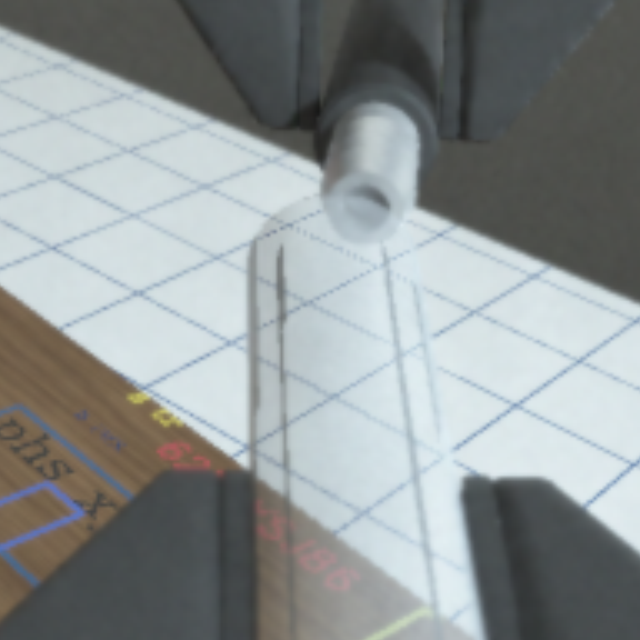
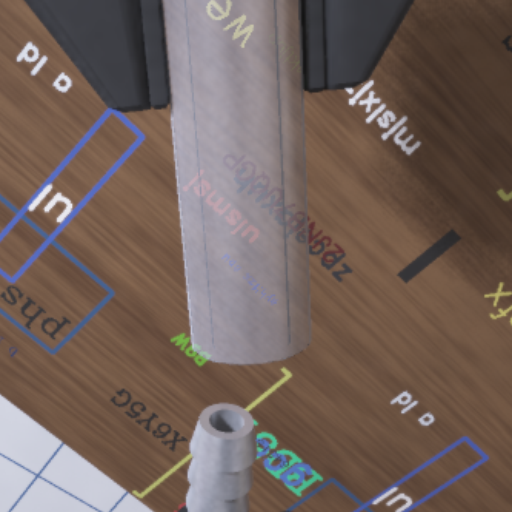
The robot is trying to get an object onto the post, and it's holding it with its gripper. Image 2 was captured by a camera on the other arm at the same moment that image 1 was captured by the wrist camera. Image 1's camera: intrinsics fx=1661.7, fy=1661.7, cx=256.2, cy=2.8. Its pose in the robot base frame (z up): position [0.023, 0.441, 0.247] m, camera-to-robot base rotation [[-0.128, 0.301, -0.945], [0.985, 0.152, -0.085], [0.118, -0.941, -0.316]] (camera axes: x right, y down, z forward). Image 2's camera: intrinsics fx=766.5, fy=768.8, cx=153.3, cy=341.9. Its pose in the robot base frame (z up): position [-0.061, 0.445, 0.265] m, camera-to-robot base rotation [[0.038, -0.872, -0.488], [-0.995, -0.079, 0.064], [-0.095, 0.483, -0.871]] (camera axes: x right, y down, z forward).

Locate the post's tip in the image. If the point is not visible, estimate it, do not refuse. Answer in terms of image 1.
[365, 209]
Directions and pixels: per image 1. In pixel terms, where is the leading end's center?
[331, 264]
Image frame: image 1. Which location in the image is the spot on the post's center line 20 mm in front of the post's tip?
[352, 288]
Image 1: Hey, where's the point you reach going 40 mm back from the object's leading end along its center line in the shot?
[364, 618]
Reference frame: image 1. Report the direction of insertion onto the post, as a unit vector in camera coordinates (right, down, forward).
[0.12, -0.20, 0.97]
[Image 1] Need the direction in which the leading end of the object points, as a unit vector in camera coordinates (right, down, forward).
[-0.01, -0.43, 0.90]
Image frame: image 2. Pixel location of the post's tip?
[226, 420]
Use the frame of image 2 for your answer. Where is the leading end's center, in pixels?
[251, 342]
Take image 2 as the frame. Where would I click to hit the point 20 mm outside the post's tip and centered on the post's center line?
[240, 290]
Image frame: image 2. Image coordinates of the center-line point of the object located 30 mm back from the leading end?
[235, 89]
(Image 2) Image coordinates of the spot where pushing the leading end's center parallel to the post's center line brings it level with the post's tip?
[242, 415]
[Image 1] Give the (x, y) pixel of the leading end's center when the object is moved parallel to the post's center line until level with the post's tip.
[341, 219]
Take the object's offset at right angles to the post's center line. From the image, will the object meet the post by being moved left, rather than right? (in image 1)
No
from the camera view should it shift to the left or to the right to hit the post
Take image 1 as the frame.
to the right
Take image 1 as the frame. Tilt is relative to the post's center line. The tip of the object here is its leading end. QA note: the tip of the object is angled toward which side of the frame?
Left
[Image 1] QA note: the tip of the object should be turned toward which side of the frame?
Right
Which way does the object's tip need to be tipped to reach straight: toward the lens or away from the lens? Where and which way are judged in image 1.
Away from the lens, by 12°.
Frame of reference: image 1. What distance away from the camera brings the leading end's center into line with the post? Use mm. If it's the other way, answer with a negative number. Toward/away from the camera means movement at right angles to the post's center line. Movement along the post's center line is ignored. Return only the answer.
-1.4
